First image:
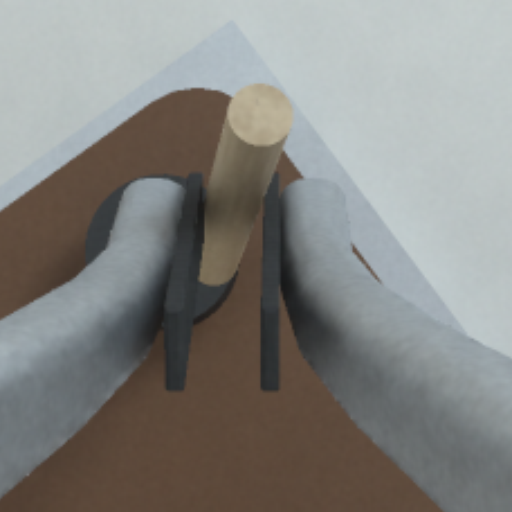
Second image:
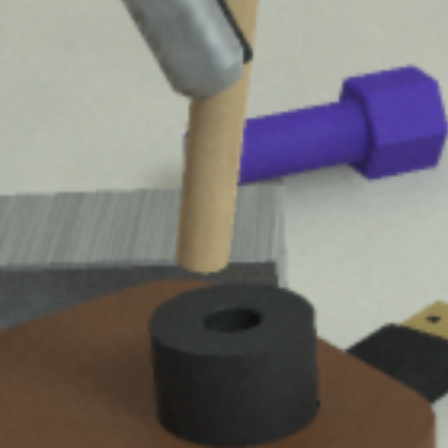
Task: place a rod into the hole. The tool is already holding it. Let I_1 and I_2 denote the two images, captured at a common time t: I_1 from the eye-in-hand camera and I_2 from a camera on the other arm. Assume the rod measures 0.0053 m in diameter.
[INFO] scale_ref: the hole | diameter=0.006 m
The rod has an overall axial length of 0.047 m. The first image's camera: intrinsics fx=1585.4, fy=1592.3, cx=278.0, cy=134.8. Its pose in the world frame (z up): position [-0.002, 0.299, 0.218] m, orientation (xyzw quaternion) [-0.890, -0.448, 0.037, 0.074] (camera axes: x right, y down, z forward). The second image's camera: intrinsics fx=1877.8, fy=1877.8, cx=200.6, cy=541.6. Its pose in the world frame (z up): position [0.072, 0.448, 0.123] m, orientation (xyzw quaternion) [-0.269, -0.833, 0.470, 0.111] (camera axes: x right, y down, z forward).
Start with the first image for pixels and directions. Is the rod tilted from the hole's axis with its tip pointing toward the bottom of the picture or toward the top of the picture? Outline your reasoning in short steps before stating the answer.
Tip at (213, 261)
30 mm back along its center line: (240, 178)
If it were straight, that would be at (199, 232)
The difference has a component of 54.9 px toward the top of the picture
At about 11.1 px/mm, that's 54.9 / 11.1 = 4.9 mm
Its tail end leans asin(4.9 / 30) = 9° that way, so its tip points toward the bottom of the picture
Answer: down
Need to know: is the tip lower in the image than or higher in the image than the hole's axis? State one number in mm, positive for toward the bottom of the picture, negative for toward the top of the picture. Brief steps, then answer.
Tip at (213, 261), hole at (160, 249)
Gap along the axis ≈ 9.7 mm
Pushed straight in, it lands at (216, 268)
Its miss has a component of 19.1 px toward the bottom of the picture
Scale that way ≈ 8.79 px/mm
Offset = 19.1 / 8.79 = 2.2 mm
Answer: 2.2
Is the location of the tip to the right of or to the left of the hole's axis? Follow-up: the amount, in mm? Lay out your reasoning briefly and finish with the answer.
Tip at (213, 261), hole at (160, 249)
Gap along the axis ≈ 9.7 mm
Pushed straight in, it lands at (216, 268)
Its miss has a component of 56.3 px to the right
Scale that way ≈ 8.75 px/mm
Offset = 56.3 / 8.75 = 6.4 mm
Answer: right, 6.4 mm
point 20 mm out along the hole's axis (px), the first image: (146, 231)
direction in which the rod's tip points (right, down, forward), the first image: [-0.12, 0.32, 0.94]
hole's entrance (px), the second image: (232, 318)
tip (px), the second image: (201, 258)
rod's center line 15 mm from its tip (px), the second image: (216, 120)
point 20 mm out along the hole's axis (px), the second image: (220, 134)
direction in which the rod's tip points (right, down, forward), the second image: [-0.09, 0.77, 0.64]
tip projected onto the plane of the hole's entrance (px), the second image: (208, 346)
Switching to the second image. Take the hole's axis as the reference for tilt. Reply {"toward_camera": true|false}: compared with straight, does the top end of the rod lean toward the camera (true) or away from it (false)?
{"toward_camera": true}
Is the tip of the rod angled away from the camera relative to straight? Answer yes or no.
yes
